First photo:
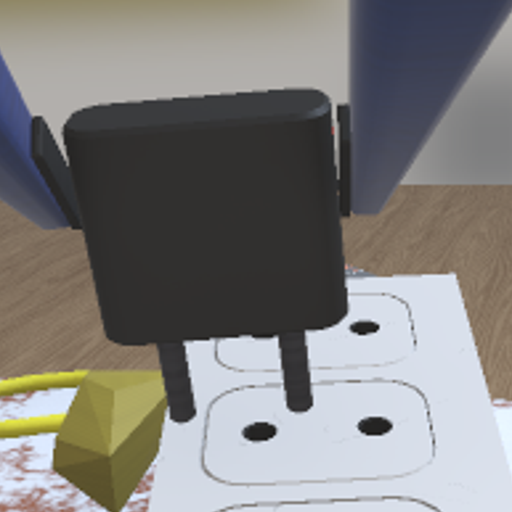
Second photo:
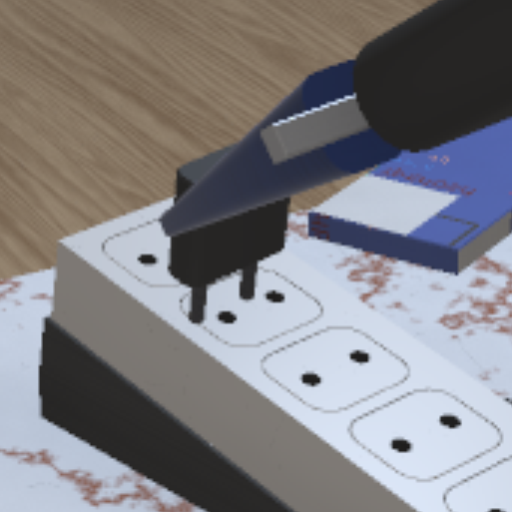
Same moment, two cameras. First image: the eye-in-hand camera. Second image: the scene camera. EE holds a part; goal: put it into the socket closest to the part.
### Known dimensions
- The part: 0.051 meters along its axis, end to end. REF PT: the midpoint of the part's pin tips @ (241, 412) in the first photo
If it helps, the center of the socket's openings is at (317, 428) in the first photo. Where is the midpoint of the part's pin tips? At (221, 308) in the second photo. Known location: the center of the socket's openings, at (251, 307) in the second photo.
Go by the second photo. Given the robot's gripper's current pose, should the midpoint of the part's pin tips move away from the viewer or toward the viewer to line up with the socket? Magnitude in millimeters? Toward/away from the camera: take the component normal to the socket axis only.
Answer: away, 8.8 mm
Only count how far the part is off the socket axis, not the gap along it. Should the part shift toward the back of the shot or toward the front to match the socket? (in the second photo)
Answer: Toward the back
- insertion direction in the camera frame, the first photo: [0.03, 0.86, 0.51]
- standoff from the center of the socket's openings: 3.9 mm
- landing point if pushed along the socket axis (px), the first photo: (243, 432)
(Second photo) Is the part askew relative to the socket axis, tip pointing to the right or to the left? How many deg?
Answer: right, 1.6 deg
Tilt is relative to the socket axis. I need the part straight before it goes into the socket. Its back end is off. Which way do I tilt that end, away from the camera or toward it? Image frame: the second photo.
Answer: Away from the camera.
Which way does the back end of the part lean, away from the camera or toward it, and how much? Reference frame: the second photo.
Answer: Toward the camera, 1.9 degrees.
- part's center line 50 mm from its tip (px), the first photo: (197, 114)
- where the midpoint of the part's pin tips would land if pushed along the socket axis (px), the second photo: (220, 320)
